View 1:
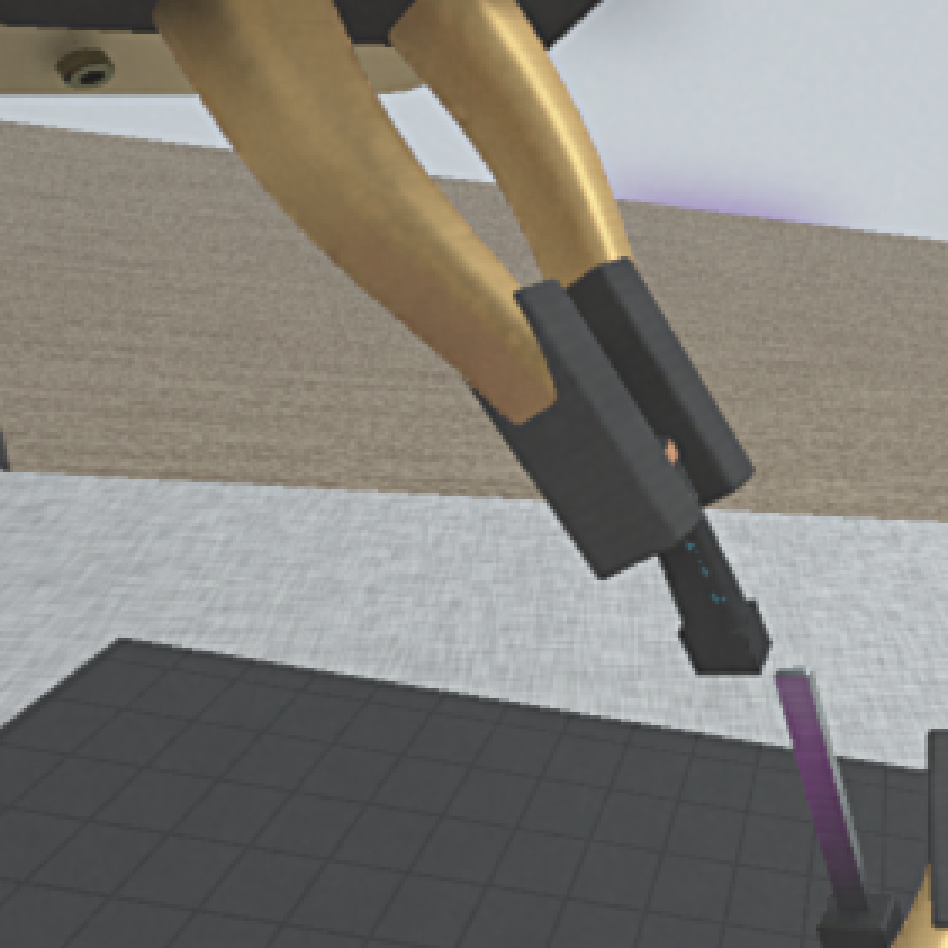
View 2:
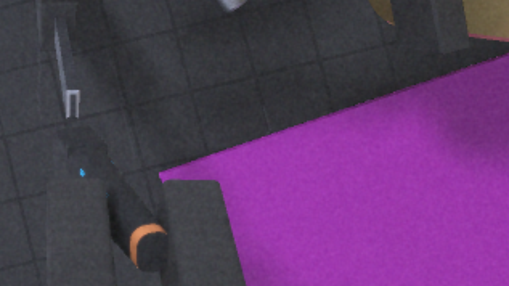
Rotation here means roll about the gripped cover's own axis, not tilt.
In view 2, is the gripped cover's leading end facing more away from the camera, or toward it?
away
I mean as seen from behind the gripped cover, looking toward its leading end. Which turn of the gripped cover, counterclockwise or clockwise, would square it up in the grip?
clockwise
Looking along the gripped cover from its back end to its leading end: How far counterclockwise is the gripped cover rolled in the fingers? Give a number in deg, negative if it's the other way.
3
